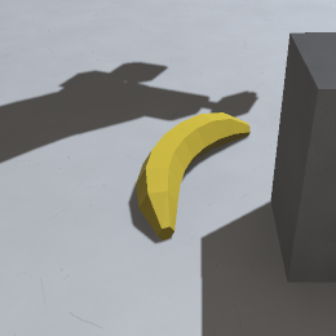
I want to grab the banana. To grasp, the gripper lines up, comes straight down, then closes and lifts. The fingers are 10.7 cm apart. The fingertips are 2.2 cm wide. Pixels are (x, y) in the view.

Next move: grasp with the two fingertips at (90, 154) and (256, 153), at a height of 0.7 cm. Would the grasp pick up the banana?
Yes.
